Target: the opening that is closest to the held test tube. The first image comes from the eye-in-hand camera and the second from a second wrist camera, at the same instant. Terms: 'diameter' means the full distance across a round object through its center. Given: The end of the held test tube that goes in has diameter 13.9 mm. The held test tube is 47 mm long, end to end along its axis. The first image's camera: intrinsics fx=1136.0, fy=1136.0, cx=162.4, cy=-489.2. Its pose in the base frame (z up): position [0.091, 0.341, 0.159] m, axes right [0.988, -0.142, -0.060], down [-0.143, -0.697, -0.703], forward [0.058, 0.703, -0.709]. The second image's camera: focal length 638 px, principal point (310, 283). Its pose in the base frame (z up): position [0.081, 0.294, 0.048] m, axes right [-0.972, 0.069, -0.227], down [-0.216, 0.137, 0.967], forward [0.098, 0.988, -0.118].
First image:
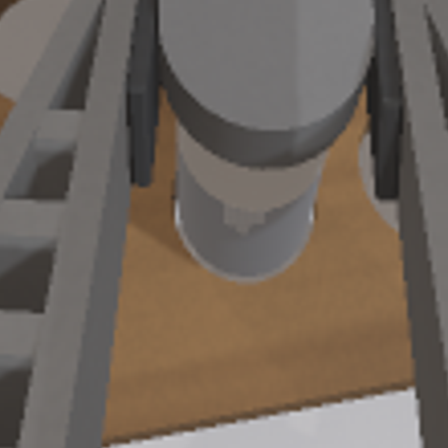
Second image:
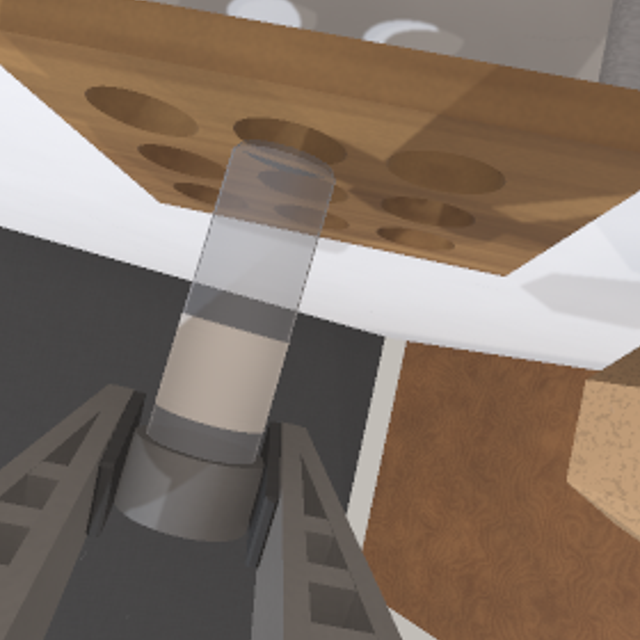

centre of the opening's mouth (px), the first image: (243, 197)
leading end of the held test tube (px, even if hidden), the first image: (243, 201)
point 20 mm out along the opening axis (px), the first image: (241, 139)
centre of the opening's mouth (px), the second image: (290, 142)
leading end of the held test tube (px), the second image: (286, 159)
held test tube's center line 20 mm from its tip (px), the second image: (242, 307)
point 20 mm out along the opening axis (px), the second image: (254, 289)
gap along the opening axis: 3 mm
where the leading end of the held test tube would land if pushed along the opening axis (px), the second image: (290, 140)
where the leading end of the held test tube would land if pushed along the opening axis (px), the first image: (243, 208)
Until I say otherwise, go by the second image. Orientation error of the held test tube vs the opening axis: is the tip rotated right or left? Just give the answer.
right
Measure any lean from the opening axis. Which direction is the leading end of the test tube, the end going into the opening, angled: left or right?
right
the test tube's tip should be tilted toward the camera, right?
no
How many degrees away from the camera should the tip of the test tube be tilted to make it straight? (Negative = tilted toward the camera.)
2°
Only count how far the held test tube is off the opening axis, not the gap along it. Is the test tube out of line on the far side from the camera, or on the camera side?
On the camera side, 1 mm.
